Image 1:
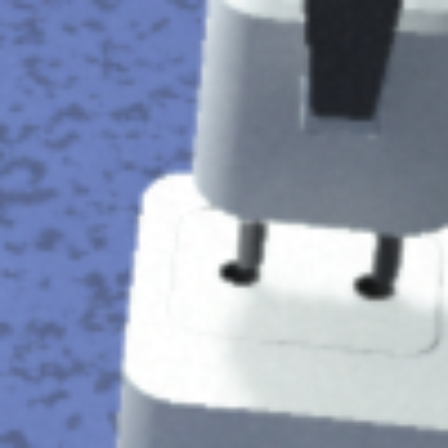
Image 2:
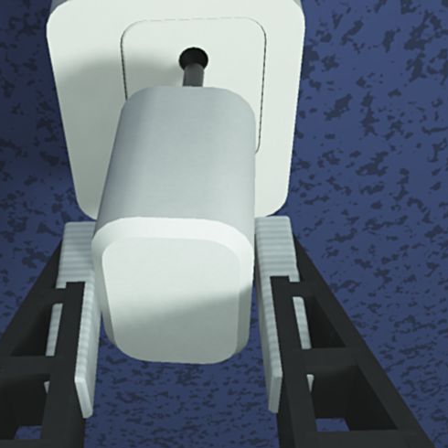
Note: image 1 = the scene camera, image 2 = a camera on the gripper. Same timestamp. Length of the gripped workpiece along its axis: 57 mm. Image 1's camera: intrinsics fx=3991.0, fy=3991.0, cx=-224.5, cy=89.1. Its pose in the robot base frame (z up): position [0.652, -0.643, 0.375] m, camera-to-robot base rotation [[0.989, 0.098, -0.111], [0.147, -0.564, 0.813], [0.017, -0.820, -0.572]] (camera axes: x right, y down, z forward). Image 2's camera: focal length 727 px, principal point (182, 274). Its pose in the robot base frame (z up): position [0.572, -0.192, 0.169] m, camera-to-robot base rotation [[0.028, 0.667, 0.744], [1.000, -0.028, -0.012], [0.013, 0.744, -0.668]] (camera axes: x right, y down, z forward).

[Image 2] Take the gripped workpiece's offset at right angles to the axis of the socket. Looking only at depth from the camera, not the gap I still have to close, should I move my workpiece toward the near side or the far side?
Toward the near side.
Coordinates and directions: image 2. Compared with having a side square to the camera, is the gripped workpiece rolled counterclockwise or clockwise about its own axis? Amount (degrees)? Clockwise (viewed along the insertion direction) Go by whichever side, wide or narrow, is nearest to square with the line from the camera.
6.1 degrees counterclockwise
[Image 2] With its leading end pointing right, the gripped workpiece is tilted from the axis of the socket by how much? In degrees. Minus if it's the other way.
5.2
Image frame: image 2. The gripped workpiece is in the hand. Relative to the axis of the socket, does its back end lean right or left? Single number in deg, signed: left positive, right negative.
5.2
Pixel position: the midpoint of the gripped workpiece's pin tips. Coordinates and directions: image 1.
(317, 269)
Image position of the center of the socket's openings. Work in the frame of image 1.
(306, 279)
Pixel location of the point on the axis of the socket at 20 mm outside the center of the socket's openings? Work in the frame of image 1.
(320, 165)
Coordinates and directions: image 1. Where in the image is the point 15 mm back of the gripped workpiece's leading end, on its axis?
(327, 189)
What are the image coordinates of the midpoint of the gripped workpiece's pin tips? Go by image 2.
(195, 108)
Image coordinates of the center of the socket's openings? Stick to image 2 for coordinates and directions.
(194, 98)
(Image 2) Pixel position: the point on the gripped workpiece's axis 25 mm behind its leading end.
(186, 183)
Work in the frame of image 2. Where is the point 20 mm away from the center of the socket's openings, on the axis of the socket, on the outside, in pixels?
(196, 155)
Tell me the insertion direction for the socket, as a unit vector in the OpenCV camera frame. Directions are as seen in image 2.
[-0.01, -0.74, 0.67]
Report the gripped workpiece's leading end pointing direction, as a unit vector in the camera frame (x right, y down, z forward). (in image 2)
[0.08, -0.74, 0.66]
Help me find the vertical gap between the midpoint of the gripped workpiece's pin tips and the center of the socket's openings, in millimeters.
2.0
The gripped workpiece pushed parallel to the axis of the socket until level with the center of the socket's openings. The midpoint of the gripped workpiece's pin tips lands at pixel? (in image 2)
(194, 103)
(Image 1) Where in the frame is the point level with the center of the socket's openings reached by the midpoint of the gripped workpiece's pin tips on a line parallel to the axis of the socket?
(315, 280)
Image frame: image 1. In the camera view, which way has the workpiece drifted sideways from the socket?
To the right
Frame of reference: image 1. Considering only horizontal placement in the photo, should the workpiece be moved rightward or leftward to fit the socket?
It should be moved leftward.
